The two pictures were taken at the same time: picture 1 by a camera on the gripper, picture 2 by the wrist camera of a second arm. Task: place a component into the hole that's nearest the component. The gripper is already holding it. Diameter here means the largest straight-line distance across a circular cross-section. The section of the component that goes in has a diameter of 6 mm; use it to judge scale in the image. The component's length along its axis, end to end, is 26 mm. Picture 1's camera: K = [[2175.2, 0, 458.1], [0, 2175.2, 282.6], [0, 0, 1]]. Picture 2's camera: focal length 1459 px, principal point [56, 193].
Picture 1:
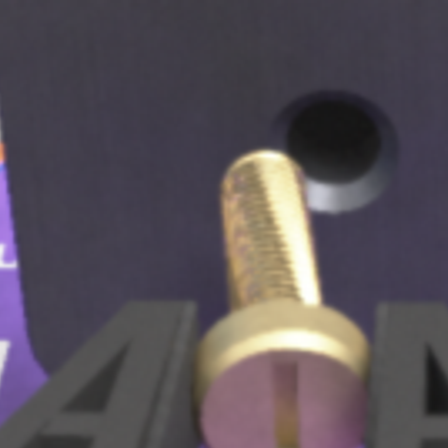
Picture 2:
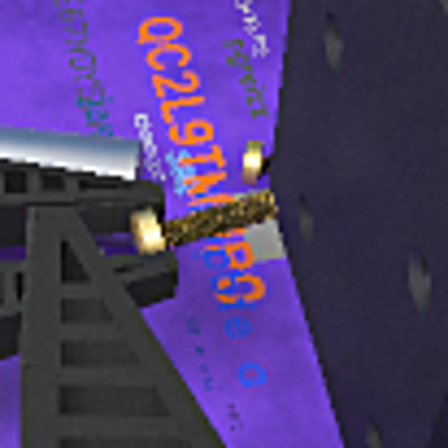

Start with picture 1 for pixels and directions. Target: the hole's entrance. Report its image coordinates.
[332, 151]
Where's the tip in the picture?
[264, 186]
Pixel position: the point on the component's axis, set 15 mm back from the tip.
[276, 309]
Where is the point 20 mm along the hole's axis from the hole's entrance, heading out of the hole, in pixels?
[324, 285]
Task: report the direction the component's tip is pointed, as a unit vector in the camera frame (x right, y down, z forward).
[-0.12, -0.57, 0.82]
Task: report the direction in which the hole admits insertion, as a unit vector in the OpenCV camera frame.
[-0.02, -0.48, 0.88]
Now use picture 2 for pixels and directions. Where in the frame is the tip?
[272, 204]
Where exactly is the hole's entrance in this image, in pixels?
[305, 219]
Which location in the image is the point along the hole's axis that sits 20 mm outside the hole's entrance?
[198, 235]
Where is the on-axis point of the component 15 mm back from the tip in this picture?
[195, 227]
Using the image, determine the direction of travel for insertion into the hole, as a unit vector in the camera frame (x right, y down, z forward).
[0.99, -0.14, 0.06]
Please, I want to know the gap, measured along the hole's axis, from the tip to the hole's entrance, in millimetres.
5.0
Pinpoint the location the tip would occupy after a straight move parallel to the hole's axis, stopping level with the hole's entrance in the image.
[298, 200]
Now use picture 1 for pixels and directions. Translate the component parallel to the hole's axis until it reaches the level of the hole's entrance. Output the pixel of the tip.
[267, 155]
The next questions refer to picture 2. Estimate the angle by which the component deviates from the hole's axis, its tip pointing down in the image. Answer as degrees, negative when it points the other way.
-8
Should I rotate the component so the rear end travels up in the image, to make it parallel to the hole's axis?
Yes
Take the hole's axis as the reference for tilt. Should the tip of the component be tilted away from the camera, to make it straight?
Yes
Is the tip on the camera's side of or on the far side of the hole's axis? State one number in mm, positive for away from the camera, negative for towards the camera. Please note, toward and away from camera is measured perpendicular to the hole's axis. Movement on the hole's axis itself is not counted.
2.9
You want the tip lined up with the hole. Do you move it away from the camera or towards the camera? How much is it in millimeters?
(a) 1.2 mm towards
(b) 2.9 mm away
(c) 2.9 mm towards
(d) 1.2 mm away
c
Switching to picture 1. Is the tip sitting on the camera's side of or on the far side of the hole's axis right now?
Far side
